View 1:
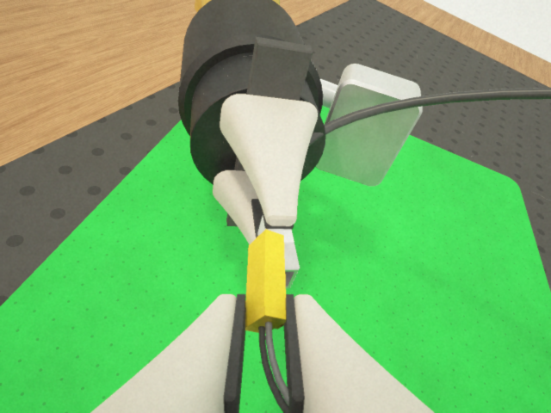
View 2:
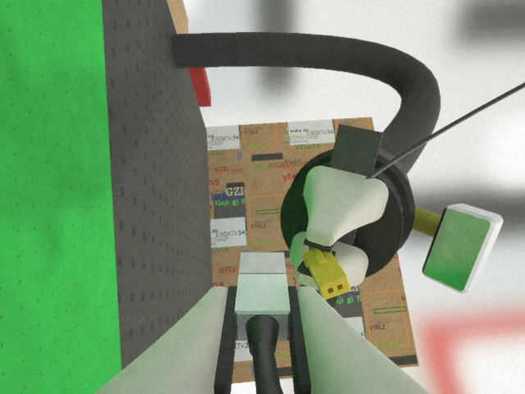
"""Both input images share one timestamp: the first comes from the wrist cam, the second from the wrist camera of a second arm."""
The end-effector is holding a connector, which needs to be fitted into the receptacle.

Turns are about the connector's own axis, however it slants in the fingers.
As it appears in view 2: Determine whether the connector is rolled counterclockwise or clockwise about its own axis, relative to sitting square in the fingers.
counterclockwise
